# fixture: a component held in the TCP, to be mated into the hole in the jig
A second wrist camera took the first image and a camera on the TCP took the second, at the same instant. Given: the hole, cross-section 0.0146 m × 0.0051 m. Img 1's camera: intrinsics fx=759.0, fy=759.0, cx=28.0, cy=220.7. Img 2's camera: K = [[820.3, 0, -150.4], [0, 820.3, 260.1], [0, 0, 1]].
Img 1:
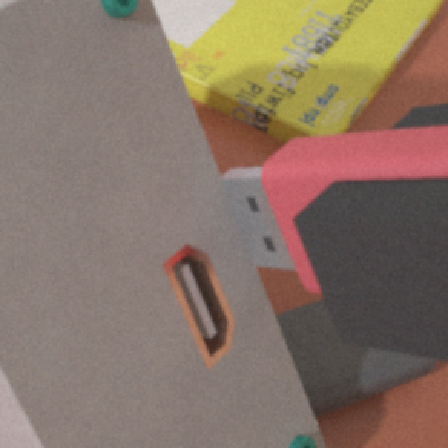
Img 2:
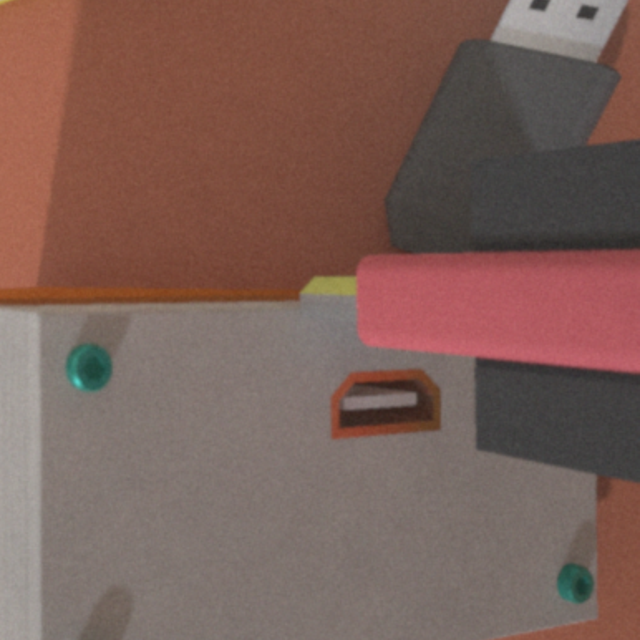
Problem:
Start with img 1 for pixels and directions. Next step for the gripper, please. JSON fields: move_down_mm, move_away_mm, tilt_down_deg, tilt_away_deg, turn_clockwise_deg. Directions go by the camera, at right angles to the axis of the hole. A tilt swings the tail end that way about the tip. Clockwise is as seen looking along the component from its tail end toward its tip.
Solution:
{"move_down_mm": 12.4, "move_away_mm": -6.1, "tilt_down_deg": 1, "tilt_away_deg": 1, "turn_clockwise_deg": 1}
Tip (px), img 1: [246, 214]
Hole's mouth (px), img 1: [203, 302]
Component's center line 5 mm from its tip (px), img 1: [275, 215]
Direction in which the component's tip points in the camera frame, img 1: [-0.53, -0.03, 0.85]
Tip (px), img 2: [347, 296]
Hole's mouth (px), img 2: [387, 402]
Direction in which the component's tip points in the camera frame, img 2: [-0.29, 0.01, 0.96]
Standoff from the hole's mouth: 0.3 mm
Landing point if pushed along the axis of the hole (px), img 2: [345, 295]
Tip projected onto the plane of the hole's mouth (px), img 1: [244, 214]

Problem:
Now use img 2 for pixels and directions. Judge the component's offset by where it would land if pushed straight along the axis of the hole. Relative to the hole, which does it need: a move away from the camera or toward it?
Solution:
away
